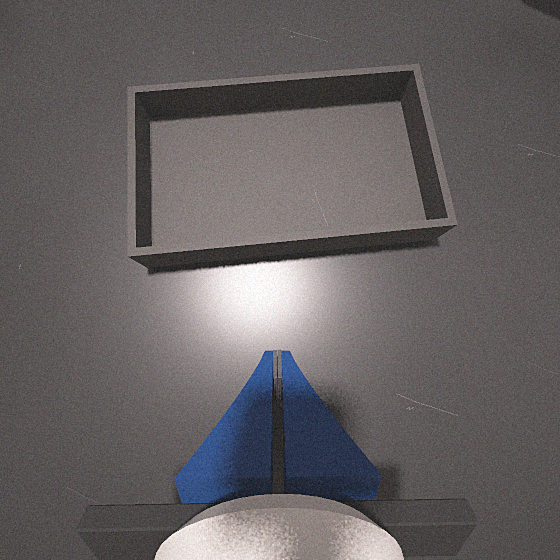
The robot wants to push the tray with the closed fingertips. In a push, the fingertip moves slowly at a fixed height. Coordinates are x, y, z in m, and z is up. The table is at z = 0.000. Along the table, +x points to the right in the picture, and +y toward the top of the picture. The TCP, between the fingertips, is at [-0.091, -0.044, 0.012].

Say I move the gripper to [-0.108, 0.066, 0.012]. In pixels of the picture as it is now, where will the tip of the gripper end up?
[246, 154]

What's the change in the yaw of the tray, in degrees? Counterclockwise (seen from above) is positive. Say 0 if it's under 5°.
-24

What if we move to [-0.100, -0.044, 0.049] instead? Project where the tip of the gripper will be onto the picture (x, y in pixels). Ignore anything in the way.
[251, 366]

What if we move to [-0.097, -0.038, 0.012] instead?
[265, 348]

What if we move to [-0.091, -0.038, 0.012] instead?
[277, 349]
